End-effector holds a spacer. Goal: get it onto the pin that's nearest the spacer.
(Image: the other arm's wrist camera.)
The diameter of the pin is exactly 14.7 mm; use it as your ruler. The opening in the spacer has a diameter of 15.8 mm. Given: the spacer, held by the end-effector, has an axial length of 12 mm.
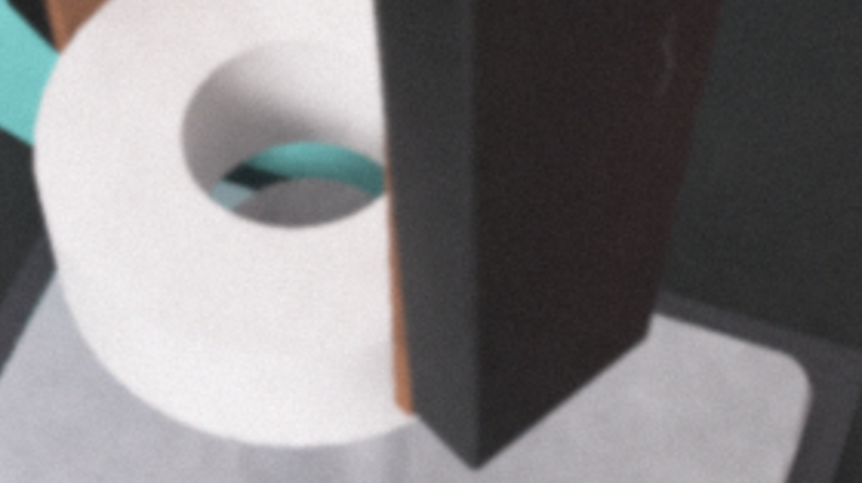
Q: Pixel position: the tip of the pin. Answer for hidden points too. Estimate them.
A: (308, 261)
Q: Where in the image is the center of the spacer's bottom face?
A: (306, 232)
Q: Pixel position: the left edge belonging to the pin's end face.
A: (206, 270)
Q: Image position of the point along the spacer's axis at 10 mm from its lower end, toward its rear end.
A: (299, 152)
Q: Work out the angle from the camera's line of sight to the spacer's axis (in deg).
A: 33
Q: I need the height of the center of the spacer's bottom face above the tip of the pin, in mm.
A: 2.5
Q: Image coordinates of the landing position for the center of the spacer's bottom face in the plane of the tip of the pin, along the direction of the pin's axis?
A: (308, 251)
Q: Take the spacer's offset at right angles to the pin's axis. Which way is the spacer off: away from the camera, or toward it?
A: away
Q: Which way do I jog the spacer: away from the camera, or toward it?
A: toward
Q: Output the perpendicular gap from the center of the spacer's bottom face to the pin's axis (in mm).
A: 0.9
